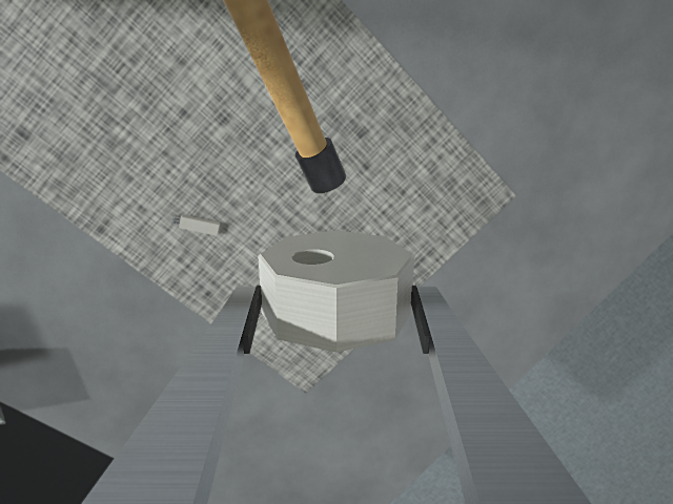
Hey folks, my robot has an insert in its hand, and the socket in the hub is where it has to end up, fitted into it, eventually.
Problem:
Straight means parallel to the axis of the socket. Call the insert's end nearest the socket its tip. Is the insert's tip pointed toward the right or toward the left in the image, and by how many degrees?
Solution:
Toward the right, 22°
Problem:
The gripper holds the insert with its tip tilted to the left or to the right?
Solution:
The tip is tilted to the right.
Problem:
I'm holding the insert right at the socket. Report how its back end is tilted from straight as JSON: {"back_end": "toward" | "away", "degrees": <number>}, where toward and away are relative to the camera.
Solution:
{"back_end": "toward", "degrees": 15}
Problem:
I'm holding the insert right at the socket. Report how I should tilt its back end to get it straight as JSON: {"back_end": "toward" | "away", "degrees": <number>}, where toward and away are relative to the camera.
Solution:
{"back_end": "away", "degrees": 15}
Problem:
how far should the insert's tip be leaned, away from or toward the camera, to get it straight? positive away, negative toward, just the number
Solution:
-15°
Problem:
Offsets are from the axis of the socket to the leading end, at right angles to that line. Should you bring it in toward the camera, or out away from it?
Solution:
Out away from it
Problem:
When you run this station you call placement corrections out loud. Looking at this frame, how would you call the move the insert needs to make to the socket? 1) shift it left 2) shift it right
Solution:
1
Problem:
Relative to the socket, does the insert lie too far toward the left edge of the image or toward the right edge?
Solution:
It lies too far toward the right edge.
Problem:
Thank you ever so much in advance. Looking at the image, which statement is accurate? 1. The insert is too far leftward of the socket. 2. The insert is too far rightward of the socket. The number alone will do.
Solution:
2
